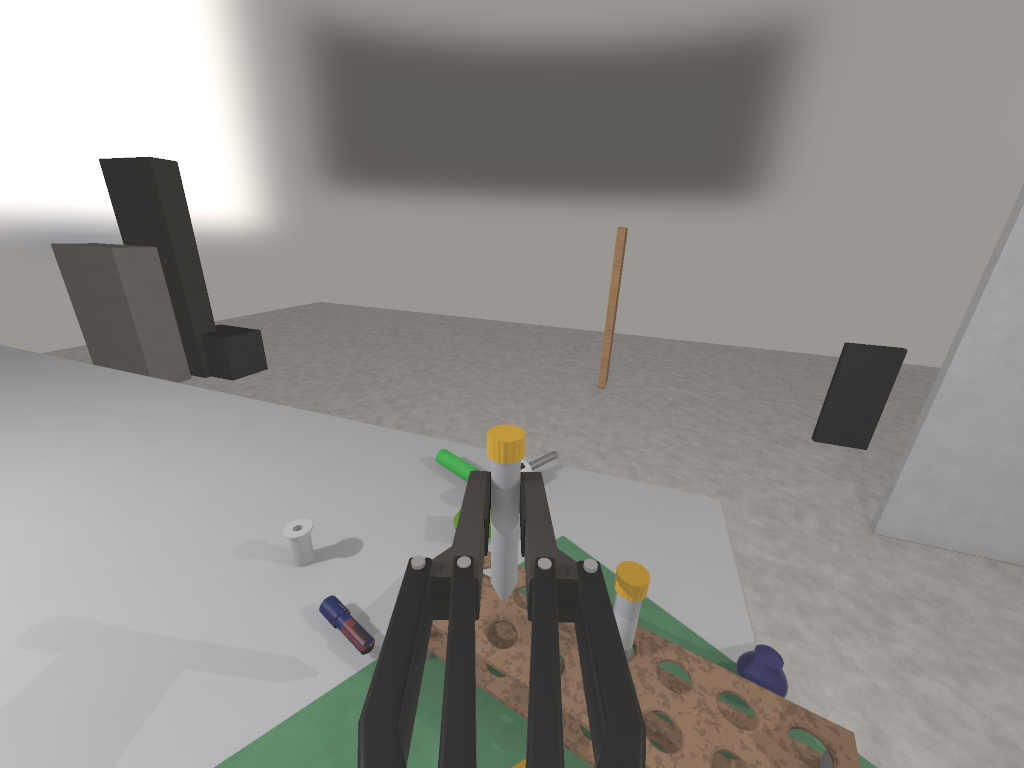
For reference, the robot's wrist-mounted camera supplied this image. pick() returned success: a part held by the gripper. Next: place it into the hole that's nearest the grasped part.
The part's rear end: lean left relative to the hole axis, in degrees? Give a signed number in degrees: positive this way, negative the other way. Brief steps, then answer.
Leading end at (503, 598)
50 mm back along its center line: (504, 520)
If it were straight, that would be at (507, 521)
The difference has a component of 2.2 px left
At about 2.06 px/mm, that's 2.2 / 2.06 = 1.1 mm
Its rear end leans asin(1.1 / 50) = 1° that way, so its leading end points right
Answer: 1

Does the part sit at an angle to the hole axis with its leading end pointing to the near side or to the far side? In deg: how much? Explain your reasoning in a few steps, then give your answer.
If it were straight, the part would be seen about 41° from end-on
It's seen about 41° from end-on
Its rear end leans 41 - 41 = 0°
Answer: 0°

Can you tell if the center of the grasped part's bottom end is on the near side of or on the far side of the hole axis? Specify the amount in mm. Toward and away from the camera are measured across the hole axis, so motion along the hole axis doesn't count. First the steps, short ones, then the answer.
Leading end at (503, 598), hole at (503, 632)
Gap along the axis ≈ 39.0 mm
Pushed straight in, it lands at (501, 649)
Its miss has a component of 16.8 px to the near side
Scale that way ≈ 1.67 px/mm
Offset = 16.8 / 1.67 = 10.1 mm
Answer: Near side, 10.1 mm
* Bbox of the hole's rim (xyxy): [488, 618, 517, 647]
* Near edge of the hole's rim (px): (502, 647)
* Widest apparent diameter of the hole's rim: 30 px
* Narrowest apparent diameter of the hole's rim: 28 px
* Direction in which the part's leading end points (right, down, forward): [-0.01, 0.94, 0.34]
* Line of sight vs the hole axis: 37°
